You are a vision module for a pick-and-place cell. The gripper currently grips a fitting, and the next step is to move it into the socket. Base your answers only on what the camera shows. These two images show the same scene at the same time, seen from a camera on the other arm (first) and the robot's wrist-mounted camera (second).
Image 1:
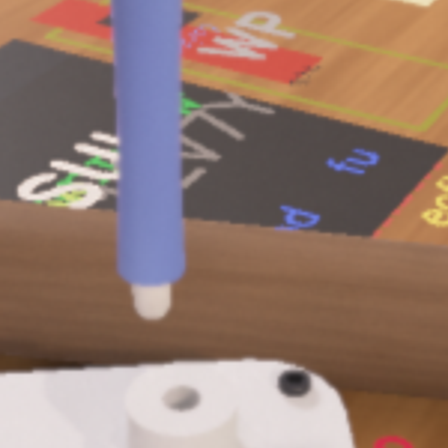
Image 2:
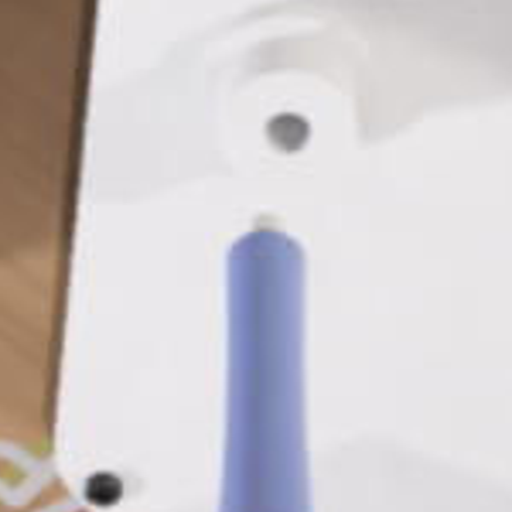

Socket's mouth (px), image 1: (181, 398)
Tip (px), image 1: (152, 310)
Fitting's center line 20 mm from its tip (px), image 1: (149, 150)
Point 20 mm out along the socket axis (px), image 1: (180, 250)
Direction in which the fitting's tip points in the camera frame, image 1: [-0.10, 0.80, 0.59]
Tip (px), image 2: (265, 227)
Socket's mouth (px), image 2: (287, 133)
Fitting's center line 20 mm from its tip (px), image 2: (265, 368)
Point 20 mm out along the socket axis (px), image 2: (290, 257)
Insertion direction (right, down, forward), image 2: [0.00, -0.54, 0.84]
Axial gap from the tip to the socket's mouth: 11 mm
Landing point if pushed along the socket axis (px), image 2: (265, 159)
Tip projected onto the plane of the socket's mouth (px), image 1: (153, 391)
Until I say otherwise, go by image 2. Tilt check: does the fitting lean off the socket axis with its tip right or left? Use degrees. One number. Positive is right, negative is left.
0.0
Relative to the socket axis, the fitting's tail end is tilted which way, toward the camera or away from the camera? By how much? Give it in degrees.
0.0°
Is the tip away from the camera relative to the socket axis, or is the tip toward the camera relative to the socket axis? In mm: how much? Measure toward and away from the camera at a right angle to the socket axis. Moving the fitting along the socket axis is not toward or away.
3 mm away
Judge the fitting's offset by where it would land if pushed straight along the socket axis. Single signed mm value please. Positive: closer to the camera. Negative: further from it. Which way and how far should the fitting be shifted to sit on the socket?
3
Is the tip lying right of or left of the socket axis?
Left
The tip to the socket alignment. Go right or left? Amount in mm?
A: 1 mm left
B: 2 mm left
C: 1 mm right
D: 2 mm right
D
